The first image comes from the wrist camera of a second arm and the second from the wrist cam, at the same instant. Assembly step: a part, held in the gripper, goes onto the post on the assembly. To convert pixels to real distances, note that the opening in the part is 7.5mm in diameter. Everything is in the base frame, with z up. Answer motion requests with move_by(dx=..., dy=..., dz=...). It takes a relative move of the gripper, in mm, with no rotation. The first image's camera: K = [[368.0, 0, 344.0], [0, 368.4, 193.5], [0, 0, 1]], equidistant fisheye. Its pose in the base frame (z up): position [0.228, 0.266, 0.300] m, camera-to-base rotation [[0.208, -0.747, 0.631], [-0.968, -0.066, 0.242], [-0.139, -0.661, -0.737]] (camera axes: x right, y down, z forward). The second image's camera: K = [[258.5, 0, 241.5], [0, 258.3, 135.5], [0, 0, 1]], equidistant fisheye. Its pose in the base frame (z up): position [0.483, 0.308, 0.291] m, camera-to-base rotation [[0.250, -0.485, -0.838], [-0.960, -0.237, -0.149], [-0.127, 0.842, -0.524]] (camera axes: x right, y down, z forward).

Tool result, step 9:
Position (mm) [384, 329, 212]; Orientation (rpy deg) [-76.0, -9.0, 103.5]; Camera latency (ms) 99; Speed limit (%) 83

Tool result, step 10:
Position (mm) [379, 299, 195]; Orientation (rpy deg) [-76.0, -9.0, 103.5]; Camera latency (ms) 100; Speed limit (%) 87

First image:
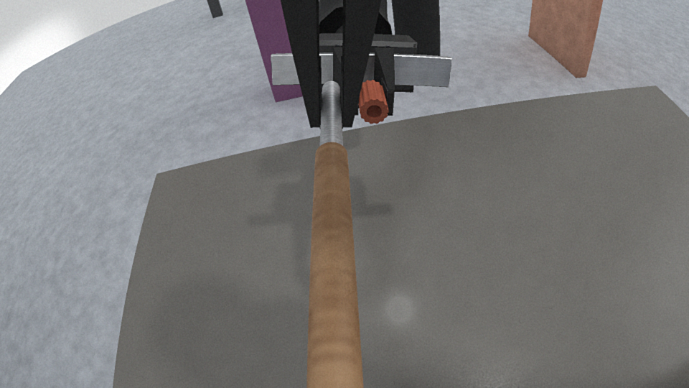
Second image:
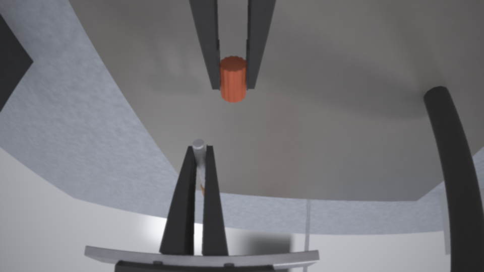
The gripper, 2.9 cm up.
move_by(dx=0, dy=0, dz=29)
